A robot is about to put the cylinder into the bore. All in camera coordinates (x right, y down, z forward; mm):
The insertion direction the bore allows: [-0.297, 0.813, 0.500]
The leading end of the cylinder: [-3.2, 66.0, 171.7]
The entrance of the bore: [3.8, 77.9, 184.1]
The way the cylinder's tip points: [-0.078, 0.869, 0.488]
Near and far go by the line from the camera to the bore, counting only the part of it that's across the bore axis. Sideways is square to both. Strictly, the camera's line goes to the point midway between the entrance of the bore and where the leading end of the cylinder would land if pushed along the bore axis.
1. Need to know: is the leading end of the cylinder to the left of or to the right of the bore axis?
Left
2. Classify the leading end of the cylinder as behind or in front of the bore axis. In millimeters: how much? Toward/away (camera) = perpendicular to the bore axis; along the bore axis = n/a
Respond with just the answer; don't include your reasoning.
In front, 8.4 mm
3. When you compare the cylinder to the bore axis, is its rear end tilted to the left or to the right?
Left
